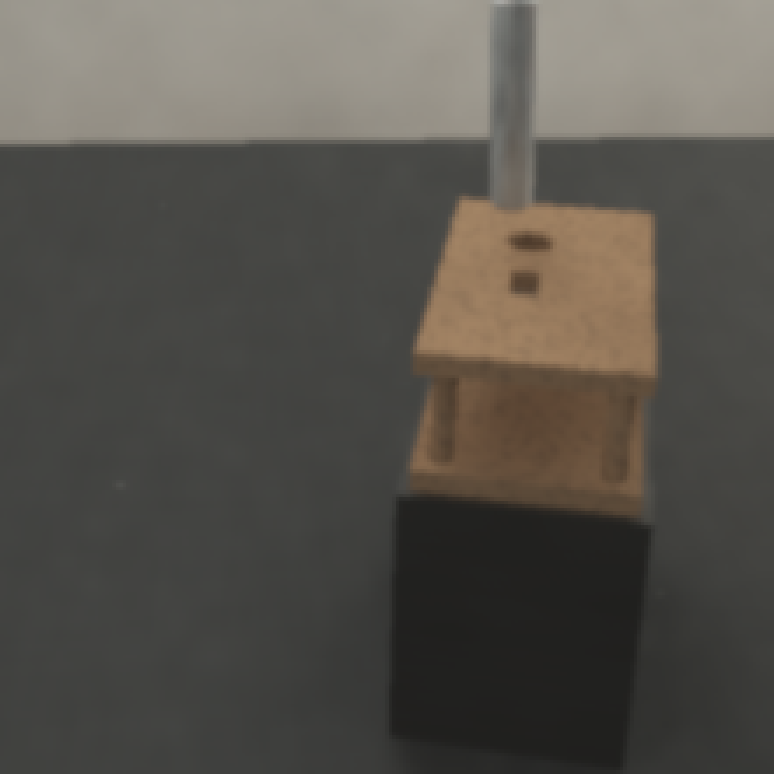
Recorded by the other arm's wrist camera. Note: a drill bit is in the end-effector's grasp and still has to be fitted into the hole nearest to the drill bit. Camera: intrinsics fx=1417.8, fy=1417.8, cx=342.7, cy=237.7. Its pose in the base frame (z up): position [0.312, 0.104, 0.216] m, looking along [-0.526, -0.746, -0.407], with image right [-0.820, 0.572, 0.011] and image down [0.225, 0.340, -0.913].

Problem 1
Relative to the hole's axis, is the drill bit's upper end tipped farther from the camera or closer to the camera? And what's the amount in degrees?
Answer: closer, 1°

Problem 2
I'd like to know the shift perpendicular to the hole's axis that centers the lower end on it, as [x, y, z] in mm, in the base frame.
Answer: [-3.6, 3.4, 0.0]

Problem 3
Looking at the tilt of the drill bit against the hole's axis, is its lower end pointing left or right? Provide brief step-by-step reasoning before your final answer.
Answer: Lower end at [511, 205]
30 mm back along its center line: [513, 71]
If it were straight, that would be at [519, 71]
The difference has a component of 6.5 px left
At about 4.86 px/mm, that's 6.5 / 4.86 = 1.3 mm
Its upper end leans asin(1.3 / 30) = 2° that way, so its lower end points right
Answer: right

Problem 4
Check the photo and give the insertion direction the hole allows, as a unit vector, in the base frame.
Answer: [0.00, 0.00, -1.00]

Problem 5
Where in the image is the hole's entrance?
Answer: [531, 240]

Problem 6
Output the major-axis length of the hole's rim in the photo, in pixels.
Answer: 44 px

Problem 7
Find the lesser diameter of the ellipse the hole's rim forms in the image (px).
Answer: 17 px

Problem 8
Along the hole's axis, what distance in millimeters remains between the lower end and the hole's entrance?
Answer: 8.0 mm

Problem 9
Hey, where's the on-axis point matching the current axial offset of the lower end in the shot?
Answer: [534, 206]

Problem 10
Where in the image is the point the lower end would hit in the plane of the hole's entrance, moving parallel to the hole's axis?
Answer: [508, 238]
